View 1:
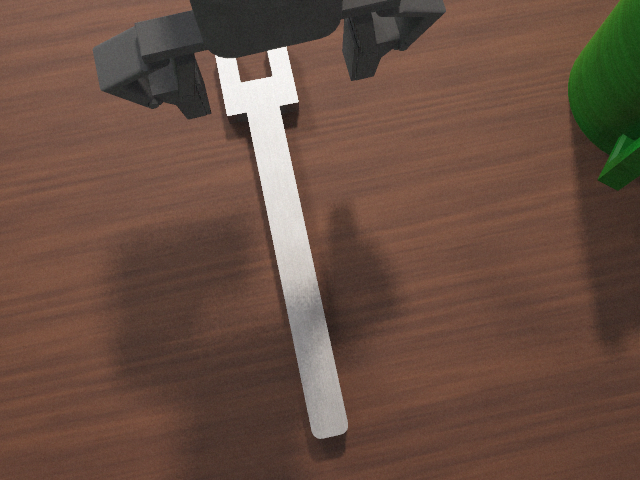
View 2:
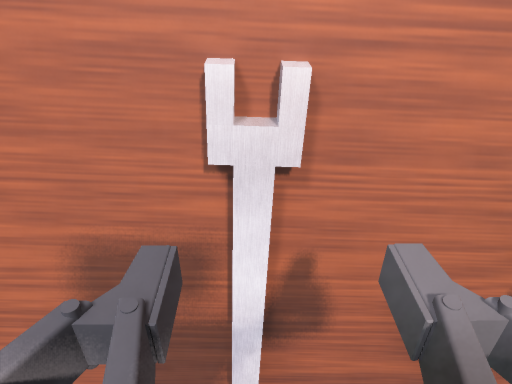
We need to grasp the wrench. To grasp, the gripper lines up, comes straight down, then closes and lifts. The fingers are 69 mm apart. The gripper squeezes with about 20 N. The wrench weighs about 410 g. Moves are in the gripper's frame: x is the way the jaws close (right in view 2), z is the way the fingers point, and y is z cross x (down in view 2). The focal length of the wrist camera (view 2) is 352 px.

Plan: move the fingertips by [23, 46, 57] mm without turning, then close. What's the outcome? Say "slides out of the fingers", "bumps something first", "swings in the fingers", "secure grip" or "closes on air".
bumps something first

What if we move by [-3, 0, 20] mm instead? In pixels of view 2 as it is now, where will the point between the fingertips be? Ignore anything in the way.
[270, 227]

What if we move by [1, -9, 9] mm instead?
[282, 225]

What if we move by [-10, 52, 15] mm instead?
[251, 325]

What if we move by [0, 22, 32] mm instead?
[274, 249]

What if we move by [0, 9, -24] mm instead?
[286, 343]

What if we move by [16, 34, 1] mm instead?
[319, 326]
